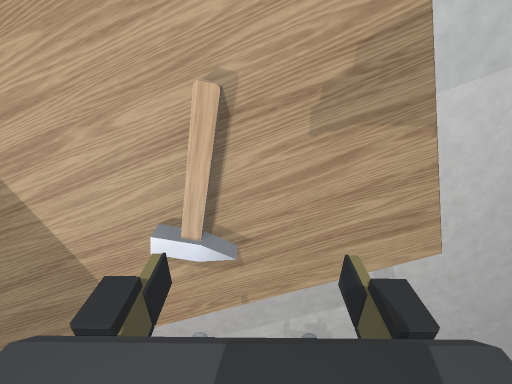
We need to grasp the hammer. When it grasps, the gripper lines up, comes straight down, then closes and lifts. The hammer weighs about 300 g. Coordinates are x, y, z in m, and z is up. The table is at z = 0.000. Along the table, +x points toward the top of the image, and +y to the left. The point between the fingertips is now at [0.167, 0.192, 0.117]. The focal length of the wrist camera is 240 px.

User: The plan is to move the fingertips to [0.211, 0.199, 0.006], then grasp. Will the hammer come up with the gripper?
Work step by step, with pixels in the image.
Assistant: Open fingertips: [194, 133] and [301, 134]
Their height above the table: 0.006 m
Way in: a finger hits the hammer at [189, 131].
Answer: No.

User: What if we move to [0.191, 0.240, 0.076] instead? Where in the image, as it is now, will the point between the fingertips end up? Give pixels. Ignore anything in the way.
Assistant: [179, 192]

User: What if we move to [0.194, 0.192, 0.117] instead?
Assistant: [255, 227]

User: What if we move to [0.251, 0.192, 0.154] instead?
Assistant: [253, 118]

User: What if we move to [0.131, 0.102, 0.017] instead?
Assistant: [349, 219]
